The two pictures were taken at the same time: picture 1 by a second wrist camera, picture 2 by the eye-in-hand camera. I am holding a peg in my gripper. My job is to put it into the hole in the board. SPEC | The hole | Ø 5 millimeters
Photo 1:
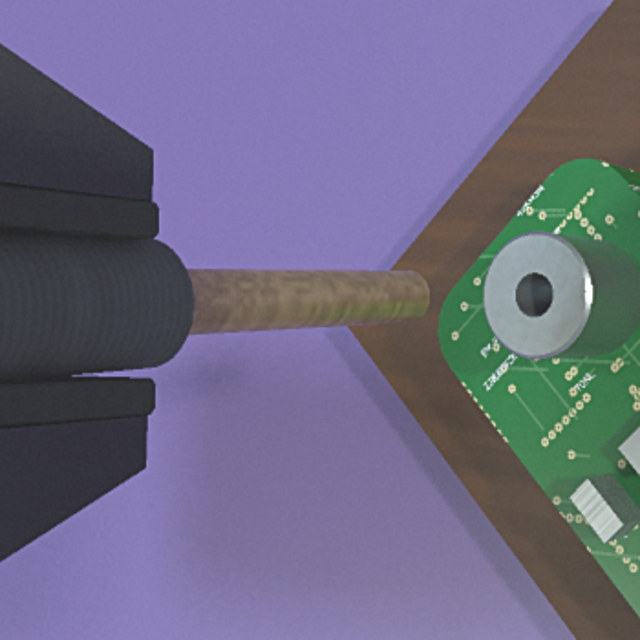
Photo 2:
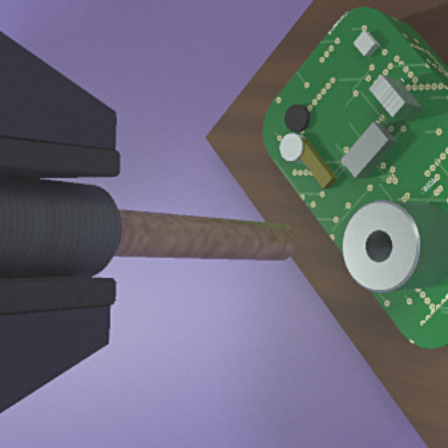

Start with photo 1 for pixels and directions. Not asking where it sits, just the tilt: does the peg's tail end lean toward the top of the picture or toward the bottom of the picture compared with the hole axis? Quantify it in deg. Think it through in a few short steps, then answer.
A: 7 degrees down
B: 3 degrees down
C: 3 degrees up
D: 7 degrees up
Tip at (410, 296)
30 mm back along its center line: (82, 304)
If it were straight, that would be at (82, 283)
The difference has a component of 21.2 px toward the bottom of the picture
At about 15.59 px/mm, that's 21.2 / 15.59 = 1.4 mm
Its tail end leans asin(1.4 / 30) = 3° that way, so its tip points toward the top of the picture
Answer: B
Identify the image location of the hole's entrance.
(534, 295)
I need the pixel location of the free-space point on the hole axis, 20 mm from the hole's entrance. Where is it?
(406, 288)
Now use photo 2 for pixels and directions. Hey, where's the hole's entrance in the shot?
(378, 246)
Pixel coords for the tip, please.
(282, 242)
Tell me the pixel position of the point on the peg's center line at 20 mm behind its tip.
(140, 234)
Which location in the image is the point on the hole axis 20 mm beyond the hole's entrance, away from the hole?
(283, 247)
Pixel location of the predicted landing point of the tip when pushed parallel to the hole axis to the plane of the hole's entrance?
(376, 241)
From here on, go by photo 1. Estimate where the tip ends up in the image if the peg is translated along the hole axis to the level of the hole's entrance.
(537, 301)
